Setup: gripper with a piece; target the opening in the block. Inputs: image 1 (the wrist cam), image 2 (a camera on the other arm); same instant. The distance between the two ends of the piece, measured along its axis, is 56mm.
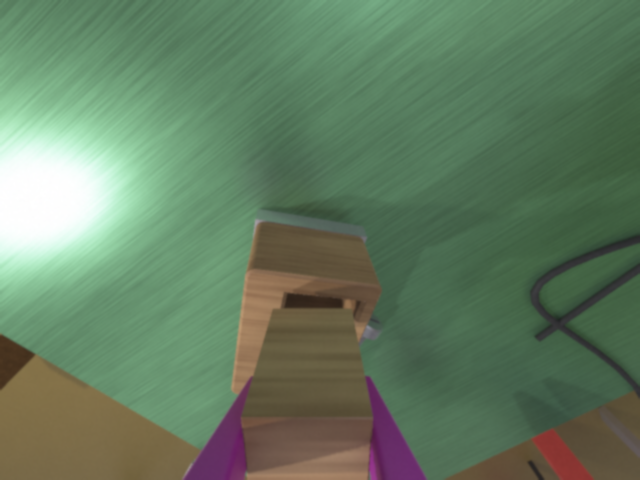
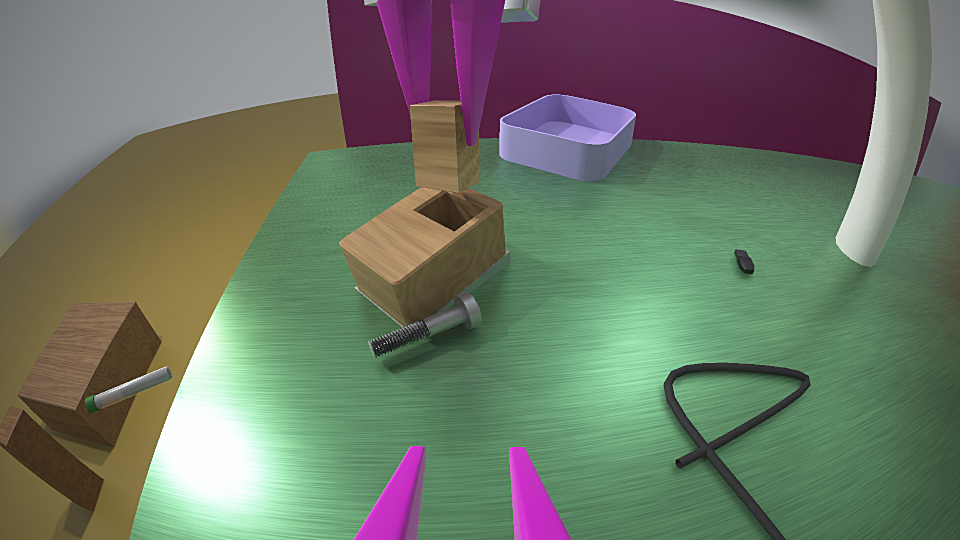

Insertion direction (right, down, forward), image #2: [0.09, 0.71, 0.70]

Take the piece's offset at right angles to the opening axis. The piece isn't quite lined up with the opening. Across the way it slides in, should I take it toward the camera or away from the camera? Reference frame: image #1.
away
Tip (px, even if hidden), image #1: (312, 333)
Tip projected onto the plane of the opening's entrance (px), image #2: (451, 201)
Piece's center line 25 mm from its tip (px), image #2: (446, 148)
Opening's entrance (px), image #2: (450, 208)
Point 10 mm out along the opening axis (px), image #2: (448, 196)
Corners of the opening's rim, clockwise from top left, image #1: (287, 295), (362, 303), (346, 342), (277, 336)
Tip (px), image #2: (448, 184)

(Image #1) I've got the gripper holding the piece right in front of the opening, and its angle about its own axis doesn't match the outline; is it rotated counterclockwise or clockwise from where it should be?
It's rotated 12° counterclockwise from where it should be.
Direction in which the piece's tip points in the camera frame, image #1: [0.00, -0.30, 0.95]
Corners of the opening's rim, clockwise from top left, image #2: (416, 209), (446, 189), (484, 206), (454, 229)
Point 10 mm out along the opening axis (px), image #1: (320, 336)
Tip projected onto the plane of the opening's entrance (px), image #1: (310, 310)

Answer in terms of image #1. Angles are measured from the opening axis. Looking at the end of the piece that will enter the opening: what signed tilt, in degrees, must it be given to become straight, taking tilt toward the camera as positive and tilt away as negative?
15°

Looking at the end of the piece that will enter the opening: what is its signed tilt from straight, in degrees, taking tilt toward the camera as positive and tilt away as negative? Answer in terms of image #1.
-15°
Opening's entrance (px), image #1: (318, 320)

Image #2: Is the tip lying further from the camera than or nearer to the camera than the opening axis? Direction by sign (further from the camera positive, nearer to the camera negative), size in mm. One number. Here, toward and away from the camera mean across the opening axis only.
8.3

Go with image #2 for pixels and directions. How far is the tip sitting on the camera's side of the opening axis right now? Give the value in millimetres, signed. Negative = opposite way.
-8.3
